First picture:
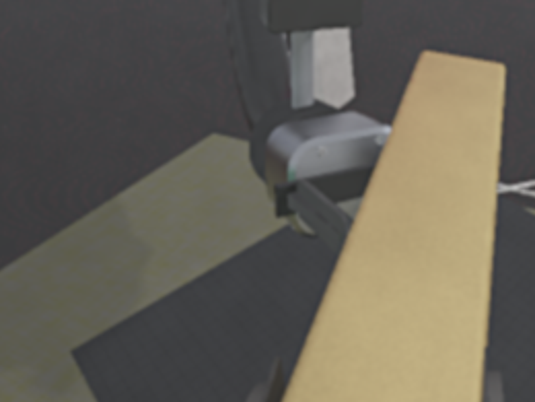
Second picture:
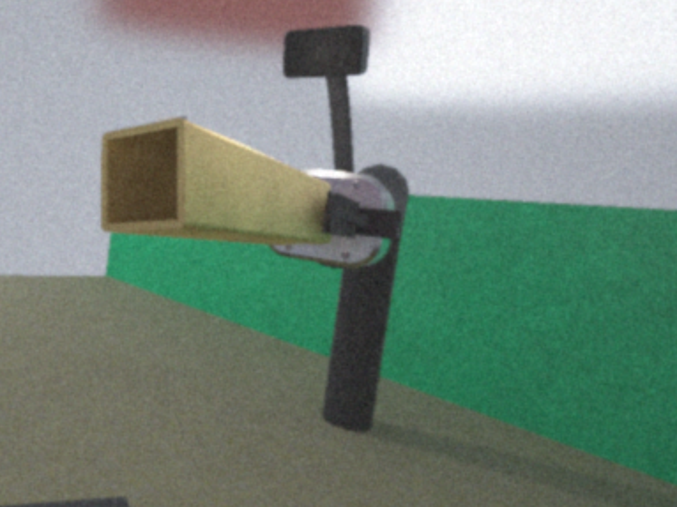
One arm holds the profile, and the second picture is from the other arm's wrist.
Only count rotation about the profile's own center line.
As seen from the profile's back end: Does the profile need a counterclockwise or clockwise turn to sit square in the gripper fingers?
Counterclockwise
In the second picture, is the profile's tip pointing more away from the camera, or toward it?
Toward
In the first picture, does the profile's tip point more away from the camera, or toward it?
Away
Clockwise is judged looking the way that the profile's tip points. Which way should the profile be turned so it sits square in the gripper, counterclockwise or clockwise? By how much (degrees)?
Counterclockwise, 10°
